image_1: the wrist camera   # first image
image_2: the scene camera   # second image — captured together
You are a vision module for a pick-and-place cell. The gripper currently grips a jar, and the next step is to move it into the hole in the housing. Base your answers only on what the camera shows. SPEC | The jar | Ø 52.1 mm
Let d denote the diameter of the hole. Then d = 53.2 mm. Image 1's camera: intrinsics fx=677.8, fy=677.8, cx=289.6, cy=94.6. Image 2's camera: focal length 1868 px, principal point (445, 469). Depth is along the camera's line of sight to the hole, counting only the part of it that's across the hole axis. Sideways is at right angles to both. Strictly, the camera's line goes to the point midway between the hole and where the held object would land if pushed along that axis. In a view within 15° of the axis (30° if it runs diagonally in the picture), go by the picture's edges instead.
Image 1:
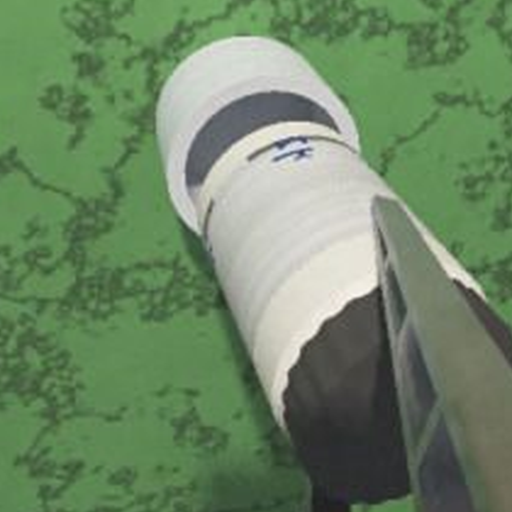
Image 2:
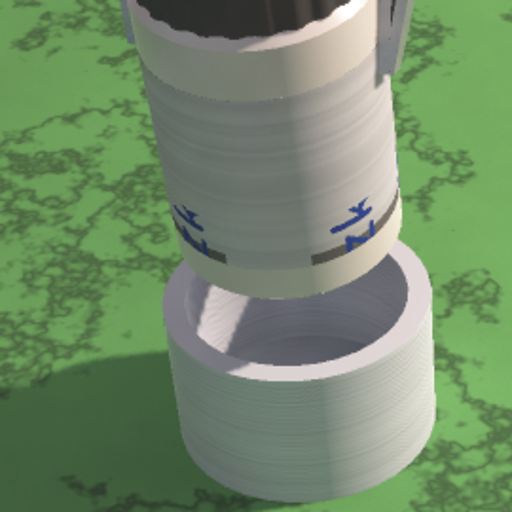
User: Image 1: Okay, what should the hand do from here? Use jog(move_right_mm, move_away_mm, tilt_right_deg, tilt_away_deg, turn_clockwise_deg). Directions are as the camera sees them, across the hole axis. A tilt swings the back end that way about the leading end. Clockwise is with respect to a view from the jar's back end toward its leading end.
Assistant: jog(0.5, 0.1, -4, -3, 0)

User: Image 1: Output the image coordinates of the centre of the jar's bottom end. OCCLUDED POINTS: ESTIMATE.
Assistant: (280, 196)

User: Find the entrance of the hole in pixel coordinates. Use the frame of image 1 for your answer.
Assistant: (266, 166)

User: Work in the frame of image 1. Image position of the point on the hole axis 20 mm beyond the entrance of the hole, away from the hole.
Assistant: (282, 198)

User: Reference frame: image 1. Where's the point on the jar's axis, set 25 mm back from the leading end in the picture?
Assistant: (311, 246)

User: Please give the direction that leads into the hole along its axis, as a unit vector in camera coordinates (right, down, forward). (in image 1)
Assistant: [-0.27, -0.39, 0.88]

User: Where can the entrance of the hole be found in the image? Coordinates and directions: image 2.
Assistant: (296, 294)

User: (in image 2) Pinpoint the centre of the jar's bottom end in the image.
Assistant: (290, 228)

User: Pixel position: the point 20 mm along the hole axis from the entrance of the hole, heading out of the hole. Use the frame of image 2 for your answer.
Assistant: (290, 225)

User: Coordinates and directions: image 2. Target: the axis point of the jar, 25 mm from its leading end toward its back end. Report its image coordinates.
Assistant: (277, 142)

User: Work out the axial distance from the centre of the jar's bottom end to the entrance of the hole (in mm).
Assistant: 18.8 mm

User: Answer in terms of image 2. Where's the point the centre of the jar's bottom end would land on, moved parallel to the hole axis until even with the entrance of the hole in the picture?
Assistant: (296, 293)

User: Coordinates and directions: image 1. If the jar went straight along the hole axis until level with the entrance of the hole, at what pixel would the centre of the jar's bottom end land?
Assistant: (265, 166)

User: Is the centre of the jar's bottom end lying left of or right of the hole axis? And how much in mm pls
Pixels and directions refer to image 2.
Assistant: 0.0 mm
